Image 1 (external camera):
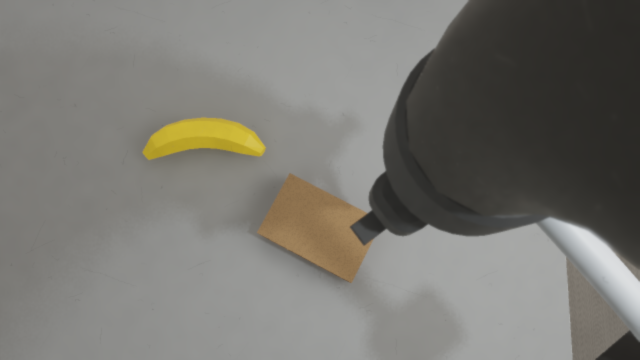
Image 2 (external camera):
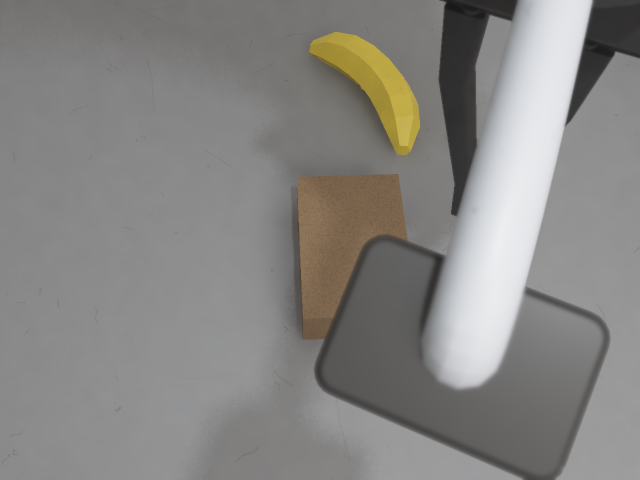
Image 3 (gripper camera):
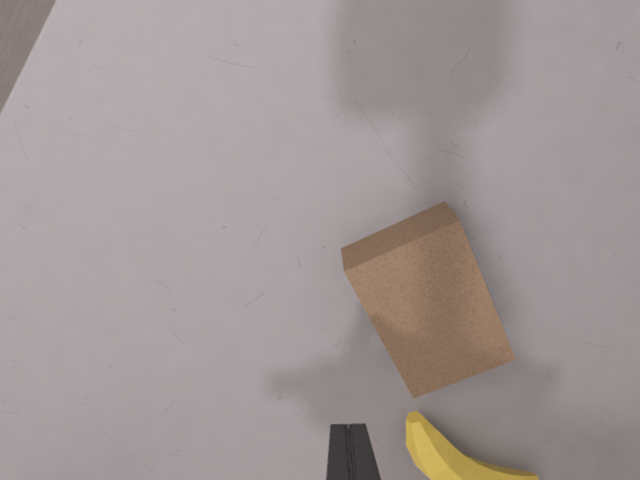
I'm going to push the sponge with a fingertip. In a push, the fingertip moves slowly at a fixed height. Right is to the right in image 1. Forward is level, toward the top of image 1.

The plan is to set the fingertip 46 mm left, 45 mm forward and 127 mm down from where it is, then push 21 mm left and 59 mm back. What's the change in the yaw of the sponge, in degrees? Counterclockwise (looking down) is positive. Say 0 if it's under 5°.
0
